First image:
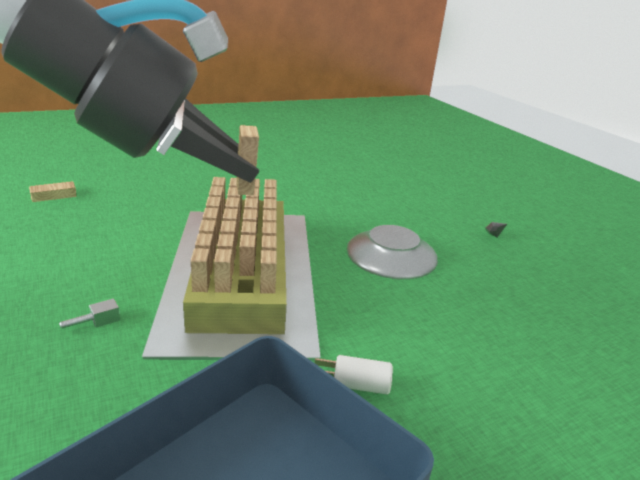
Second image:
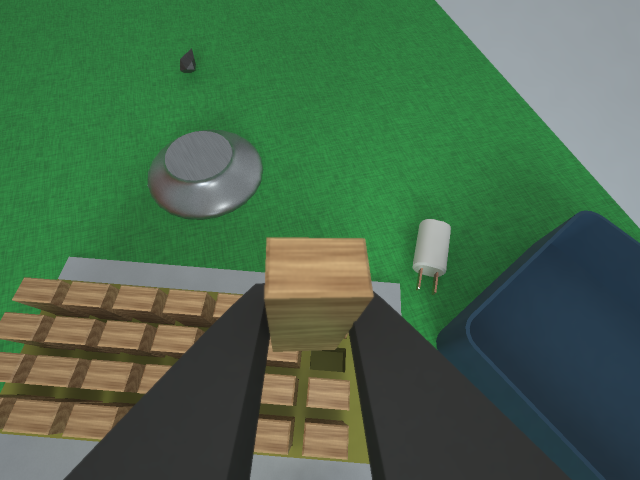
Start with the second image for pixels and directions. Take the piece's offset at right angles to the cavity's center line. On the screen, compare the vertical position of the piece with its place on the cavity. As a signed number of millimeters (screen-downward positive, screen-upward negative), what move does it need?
-1 mm
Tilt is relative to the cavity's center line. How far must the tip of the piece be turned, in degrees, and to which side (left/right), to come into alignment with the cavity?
4.5 degrees, right
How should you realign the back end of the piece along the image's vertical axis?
Tilt it down
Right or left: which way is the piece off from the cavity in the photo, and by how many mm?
Left, 13 mm
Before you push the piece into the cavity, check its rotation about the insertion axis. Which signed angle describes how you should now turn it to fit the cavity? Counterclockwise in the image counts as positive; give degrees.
-7.3°
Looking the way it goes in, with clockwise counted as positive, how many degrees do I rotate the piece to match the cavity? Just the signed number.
+7.3
